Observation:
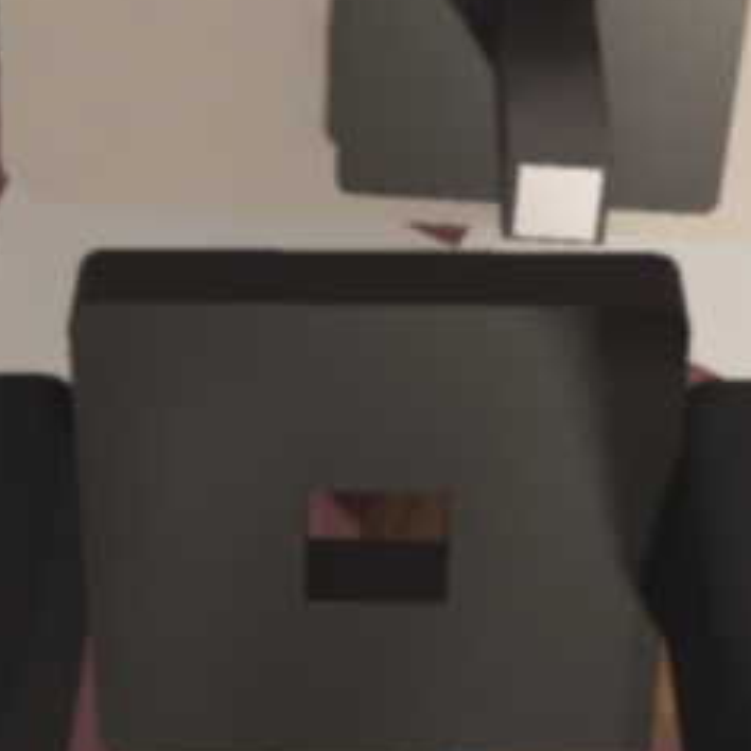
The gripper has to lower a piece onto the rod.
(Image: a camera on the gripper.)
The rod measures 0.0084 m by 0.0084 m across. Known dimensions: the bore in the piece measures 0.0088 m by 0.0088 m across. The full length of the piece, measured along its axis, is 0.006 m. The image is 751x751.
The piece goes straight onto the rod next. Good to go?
Not yet. Twist the piece 3° clockwise, as seen from its back end. Move the piece 13.3 mm right and 5.6 mm away from the camera. Then guide it straight on.
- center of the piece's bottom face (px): [377, 485]
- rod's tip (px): [557, 203]
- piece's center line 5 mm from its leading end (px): [376, 535]
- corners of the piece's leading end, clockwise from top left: [76, 244], [683, 249], [643, 698], [108, 692]
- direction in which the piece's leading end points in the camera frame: [0.02, -0.55, 0.84]
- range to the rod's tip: 19.7 cm
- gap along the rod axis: 44.3 mm
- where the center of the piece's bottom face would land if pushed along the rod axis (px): [388, 147]
